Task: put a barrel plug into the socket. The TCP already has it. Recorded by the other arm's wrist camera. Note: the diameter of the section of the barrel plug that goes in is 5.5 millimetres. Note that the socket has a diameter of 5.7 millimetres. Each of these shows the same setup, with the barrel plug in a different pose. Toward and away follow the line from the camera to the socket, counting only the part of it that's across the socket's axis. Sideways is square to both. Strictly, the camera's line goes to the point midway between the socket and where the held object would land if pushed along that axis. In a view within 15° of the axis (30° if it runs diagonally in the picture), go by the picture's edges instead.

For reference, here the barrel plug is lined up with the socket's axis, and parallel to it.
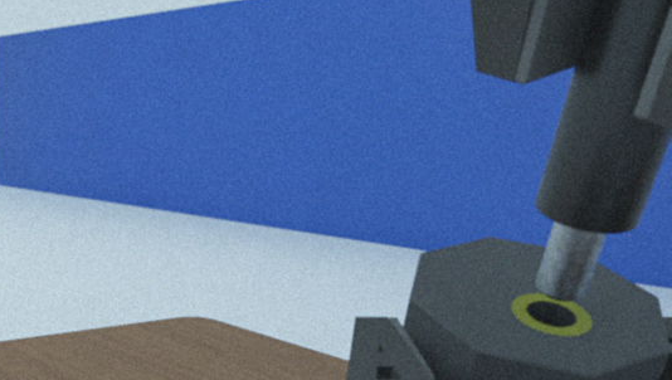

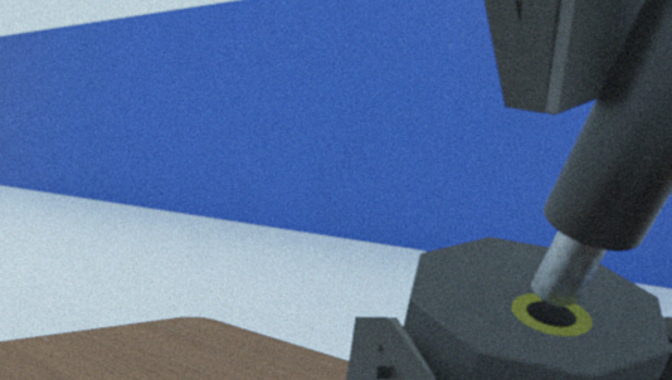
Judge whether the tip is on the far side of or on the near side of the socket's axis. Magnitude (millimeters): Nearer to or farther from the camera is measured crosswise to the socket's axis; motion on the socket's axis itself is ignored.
Far side, 1 mm
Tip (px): (552, 296)

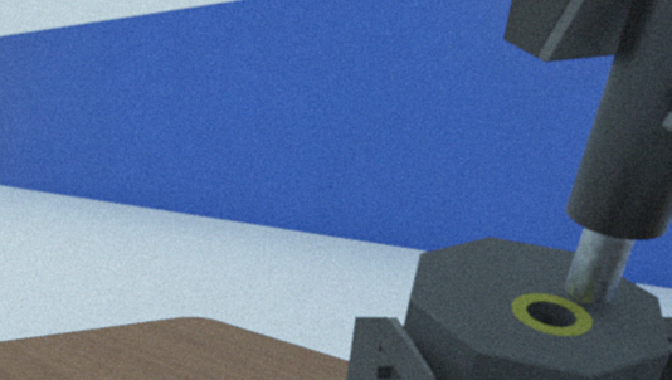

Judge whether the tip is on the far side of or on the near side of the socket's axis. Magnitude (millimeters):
Far side, 5 mm
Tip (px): (586, 296)
